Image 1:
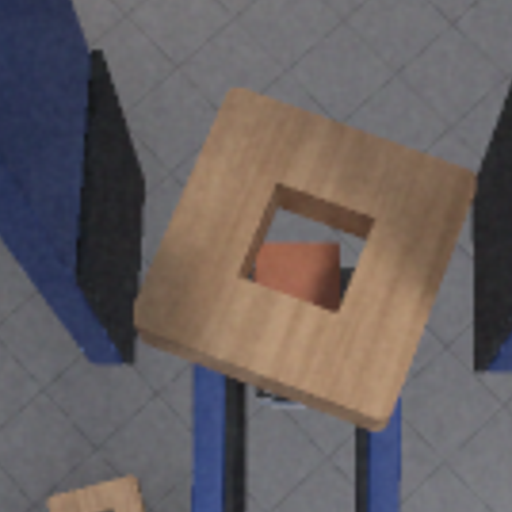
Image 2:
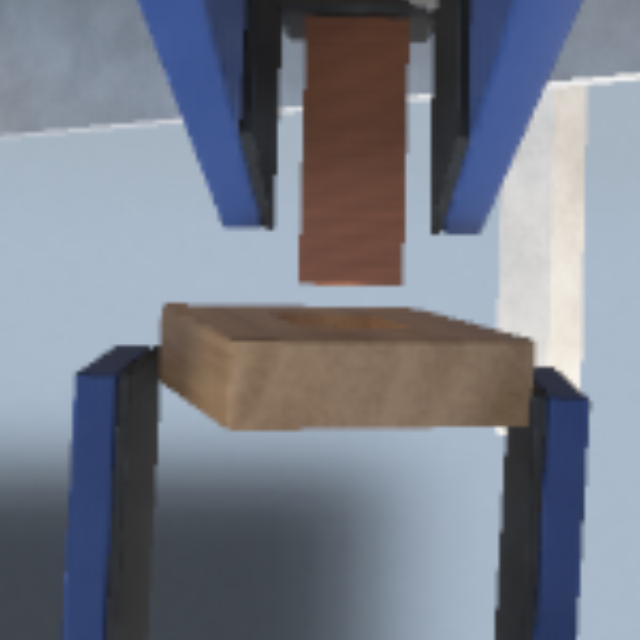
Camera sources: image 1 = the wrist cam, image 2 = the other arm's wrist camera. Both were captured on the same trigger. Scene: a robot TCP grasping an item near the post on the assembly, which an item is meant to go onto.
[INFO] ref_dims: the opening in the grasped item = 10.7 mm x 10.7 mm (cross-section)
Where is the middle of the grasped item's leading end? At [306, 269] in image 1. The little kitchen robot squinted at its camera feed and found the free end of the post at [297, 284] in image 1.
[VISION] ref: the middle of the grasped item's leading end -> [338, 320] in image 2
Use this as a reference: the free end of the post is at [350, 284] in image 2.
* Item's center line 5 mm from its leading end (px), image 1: [306, 254]
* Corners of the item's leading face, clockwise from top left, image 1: [234, 113], [472, 199], [383, 436], [135, 340]
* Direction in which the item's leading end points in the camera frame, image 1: [0.00, 0.25, 0.97]
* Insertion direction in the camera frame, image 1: [0.03, 0.16, 0.99]
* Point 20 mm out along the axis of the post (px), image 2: [345, 505]
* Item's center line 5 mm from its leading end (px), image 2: [335, 374]
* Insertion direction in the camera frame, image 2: [0.02, -1.00, 0.07]
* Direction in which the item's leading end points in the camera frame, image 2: [0.05, -1.00, -0.02]
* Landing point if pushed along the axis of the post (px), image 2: [339, 284]
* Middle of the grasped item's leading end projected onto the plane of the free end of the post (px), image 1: [307, 275]
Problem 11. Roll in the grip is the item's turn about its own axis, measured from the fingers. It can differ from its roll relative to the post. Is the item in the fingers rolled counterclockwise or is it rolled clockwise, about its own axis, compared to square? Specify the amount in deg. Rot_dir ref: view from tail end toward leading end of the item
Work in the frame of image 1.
Clockwise, 20 degrees
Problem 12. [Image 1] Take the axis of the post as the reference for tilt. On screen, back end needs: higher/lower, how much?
Lower, 5°
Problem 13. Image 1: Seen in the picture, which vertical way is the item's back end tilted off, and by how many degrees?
Up, 5°
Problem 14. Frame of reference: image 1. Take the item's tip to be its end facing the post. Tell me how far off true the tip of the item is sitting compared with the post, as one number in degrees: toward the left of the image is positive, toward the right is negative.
2°
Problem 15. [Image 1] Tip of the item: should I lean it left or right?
Right.
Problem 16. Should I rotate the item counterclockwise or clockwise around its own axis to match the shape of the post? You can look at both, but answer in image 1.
Counterclockwise
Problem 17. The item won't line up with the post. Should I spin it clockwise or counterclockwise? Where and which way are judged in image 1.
Spin it 20° counterclockwise.
